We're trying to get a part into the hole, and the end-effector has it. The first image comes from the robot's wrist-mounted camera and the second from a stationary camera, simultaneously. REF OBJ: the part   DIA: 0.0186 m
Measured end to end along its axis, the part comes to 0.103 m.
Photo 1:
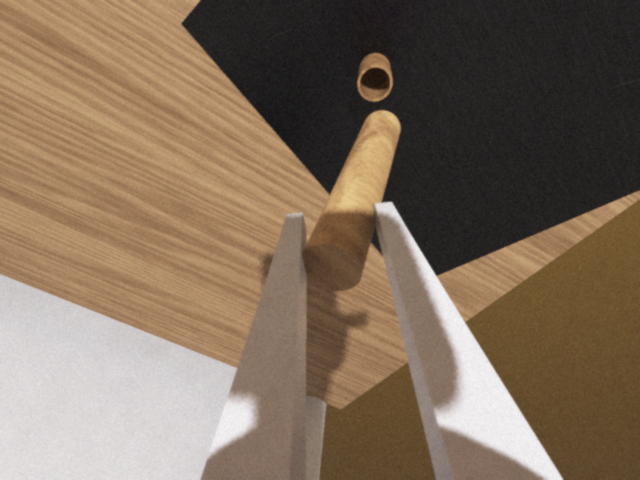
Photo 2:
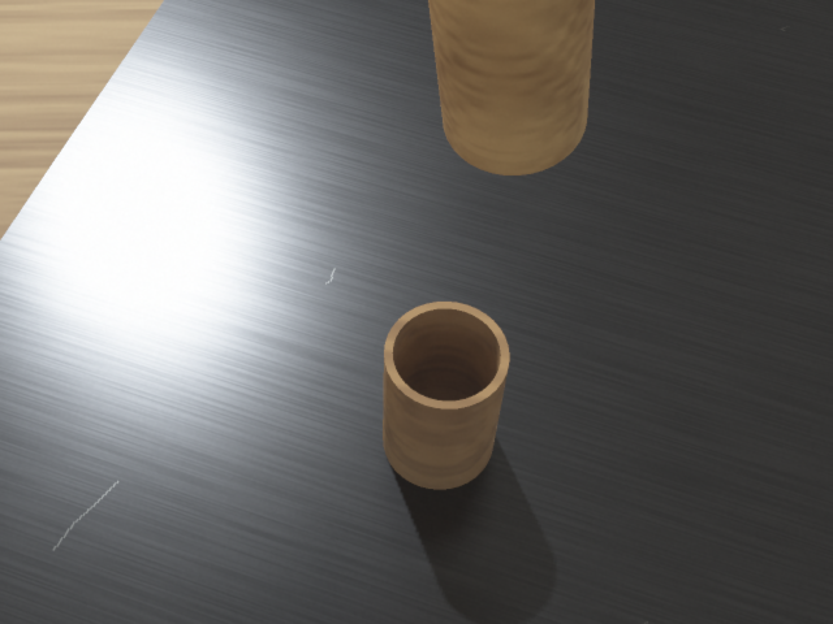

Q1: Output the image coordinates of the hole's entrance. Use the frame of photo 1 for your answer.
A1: x=374, y=83

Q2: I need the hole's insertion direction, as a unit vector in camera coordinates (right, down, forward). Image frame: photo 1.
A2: [0.11, -0.62, 0.78]

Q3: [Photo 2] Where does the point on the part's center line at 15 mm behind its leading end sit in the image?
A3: x=512, y=38

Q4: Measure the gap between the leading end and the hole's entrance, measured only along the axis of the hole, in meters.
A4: 0.0629 m

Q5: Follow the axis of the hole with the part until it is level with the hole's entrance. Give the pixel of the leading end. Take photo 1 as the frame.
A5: x=379, y=91

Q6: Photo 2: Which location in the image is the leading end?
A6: x=514, y=115

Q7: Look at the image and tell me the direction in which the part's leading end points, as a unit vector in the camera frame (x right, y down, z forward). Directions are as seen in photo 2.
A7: [0.09, 0.45, 0.89]

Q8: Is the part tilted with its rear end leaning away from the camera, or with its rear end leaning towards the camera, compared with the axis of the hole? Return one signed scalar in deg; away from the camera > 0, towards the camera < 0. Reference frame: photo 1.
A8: 0

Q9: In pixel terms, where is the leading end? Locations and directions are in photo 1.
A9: x=381, y=129

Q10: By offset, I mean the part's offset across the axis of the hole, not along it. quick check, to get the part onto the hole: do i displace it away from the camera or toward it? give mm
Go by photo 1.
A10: toward the camera, 5.0 mm

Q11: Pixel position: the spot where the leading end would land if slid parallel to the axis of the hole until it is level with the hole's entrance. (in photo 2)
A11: x=477, y=364

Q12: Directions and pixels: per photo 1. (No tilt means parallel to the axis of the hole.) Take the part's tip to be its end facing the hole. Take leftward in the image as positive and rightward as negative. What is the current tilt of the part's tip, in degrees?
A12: -9°

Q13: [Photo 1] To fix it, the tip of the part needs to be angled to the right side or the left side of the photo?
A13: It needs to be angled to the left side.

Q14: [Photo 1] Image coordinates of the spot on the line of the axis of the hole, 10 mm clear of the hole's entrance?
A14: x=375, y=88

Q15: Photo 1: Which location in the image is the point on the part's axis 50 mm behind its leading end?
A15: x=363, y=178

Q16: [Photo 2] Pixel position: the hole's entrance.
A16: x=446, y=353

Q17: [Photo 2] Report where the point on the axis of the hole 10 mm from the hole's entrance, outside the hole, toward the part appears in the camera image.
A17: x=449, y=322

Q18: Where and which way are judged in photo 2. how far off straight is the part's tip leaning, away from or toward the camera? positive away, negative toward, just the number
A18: +7°

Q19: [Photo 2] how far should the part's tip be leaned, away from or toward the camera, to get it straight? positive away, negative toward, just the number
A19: -7°
